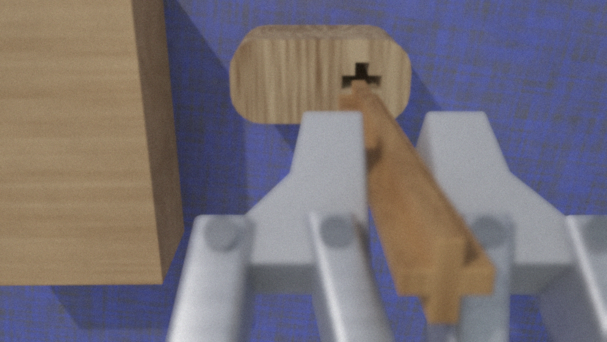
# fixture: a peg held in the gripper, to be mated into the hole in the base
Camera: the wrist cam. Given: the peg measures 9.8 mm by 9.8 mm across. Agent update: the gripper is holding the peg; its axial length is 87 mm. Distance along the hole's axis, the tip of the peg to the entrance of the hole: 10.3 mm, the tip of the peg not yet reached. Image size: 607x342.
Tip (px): (357, 100)
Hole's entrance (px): (361, 82)
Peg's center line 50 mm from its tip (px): (390, 166)
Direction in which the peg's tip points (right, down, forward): [-0.02, -0.32, 0.95]
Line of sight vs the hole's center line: 14°
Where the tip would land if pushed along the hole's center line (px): (354, 90)

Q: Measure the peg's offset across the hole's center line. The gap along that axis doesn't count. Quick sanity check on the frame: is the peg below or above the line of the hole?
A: Below

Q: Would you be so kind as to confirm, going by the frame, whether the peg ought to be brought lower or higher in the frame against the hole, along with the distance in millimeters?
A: Higher, 2 mm

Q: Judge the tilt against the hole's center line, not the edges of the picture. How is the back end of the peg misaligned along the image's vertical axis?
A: Tilted up

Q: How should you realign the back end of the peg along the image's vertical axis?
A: Tilt it down

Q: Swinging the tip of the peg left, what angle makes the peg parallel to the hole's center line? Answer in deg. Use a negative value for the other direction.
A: -1
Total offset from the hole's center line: 3 mm
